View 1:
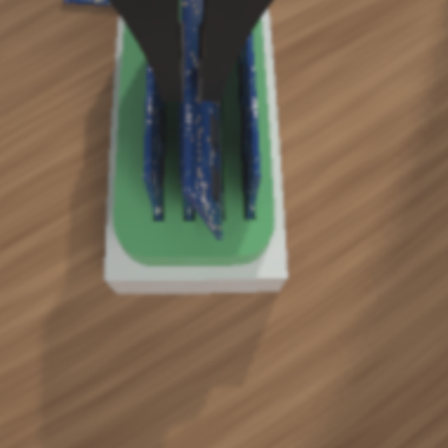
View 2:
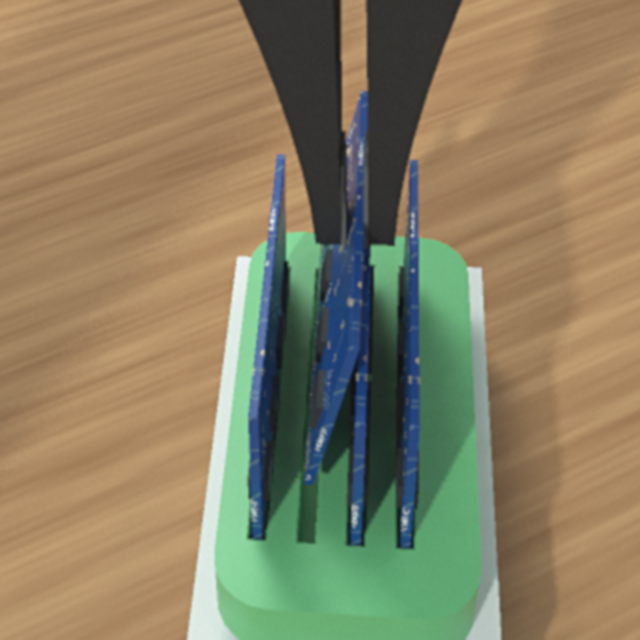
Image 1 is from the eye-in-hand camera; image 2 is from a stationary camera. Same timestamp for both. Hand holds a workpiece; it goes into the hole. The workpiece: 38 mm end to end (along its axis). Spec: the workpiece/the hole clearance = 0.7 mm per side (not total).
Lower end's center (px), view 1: (218, 134)
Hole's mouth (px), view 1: (216, 117)
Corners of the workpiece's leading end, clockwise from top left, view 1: (213, 46), (218, 46), (223, 236), (217, 236)
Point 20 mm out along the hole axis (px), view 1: (217, 83)
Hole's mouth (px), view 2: (315, 393)
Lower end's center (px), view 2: (317, 344)
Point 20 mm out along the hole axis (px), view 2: (316, 320)
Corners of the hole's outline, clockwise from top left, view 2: (316, 268), (331, 269), (315, 542), (297, 541)
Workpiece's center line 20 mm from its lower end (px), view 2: (339, 274)
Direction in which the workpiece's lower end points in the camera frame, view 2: [-0.17, 0.75, 0.64]
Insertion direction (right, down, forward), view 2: [0.01, 0.78, 0.62]
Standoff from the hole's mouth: 4.6 mm
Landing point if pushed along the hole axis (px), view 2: (317, 360)
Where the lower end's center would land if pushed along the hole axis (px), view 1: (217, 141)

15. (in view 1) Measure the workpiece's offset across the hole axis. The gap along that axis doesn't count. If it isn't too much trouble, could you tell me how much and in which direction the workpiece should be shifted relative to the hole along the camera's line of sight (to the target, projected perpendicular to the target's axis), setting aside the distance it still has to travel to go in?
7.6 mm away from the camera

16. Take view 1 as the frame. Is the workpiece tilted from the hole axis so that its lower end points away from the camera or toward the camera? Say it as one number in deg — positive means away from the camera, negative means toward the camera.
0

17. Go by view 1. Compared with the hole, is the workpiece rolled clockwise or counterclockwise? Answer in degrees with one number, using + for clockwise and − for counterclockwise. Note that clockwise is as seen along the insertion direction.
0

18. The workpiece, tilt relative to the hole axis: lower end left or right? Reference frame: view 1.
Right

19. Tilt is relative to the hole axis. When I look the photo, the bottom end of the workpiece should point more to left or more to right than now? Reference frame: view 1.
left

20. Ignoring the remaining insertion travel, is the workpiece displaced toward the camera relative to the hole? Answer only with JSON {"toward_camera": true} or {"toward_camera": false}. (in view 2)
{"toward_camera": false}

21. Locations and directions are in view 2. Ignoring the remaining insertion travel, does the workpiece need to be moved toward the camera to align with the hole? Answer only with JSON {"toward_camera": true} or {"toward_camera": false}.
{"toward_camera": true}
